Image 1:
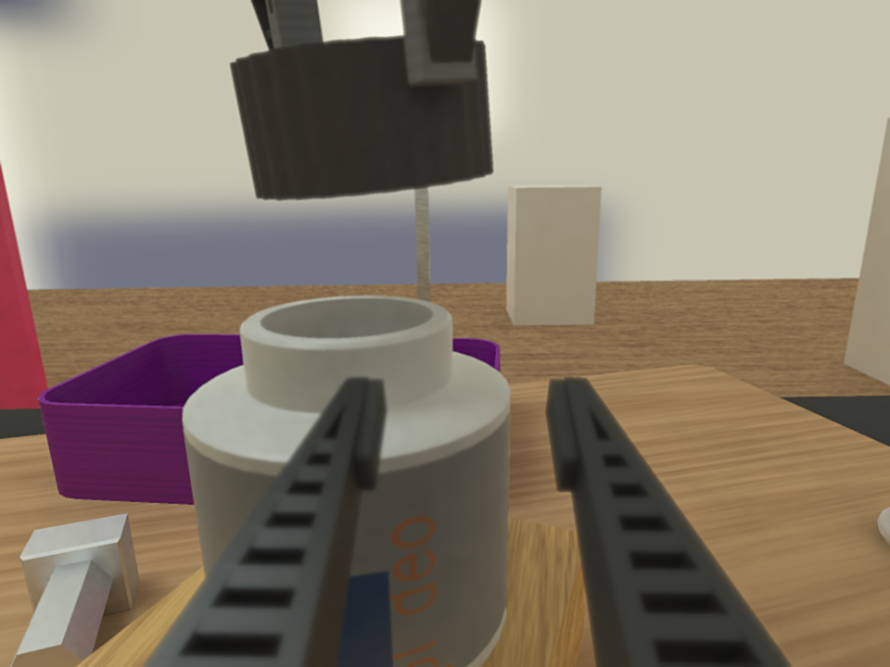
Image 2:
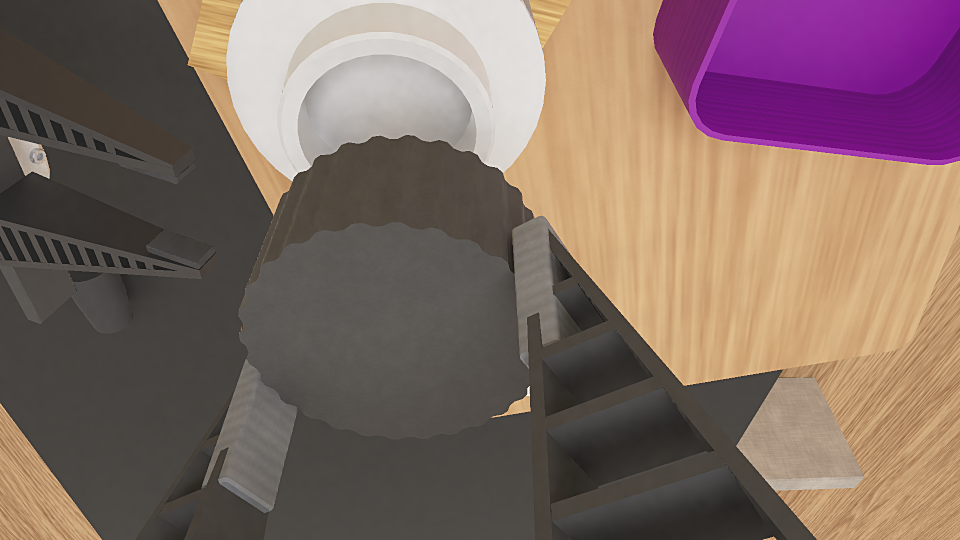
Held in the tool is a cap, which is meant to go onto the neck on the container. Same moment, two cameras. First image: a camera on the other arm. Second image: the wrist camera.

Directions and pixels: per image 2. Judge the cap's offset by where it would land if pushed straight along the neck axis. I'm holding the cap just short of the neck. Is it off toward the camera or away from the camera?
It's off away from the camera.

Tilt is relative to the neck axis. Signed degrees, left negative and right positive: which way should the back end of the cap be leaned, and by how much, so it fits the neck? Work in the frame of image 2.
+4°

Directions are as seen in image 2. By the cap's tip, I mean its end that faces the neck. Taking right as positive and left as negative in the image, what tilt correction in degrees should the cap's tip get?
-4°

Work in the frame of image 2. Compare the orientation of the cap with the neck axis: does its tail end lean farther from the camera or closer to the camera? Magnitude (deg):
closer, 4°

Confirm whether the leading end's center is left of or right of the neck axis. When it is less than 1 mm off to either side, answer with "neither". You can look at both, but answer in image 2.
right

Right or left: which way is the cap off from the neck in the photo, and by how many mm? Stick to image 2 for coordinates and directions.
Right, 5.0 mm
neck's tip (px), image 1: (348, 315)
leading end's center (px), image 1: (376, 182)
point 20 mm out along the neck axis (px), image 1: (343, 234)
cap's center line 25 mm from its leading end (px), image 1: (362, 70)
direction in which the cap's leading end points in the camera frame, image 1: [0.09, 0.94, 0.34]
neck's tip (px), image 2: (388, 136)
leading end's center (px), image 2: (407, 252)
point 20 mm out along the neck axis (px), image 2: (385, 188)
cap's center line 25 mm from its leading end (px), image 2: (397, 335)
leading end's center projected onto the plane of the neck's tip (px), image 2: (408, 163)
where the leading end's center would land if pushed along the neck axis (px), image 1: (382, 310)

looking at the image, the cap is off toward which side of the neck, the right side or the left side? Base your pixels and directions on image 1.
the right side

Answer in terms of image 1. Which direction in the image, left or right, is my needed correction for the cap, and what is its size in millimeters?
Left, 8.5 mm
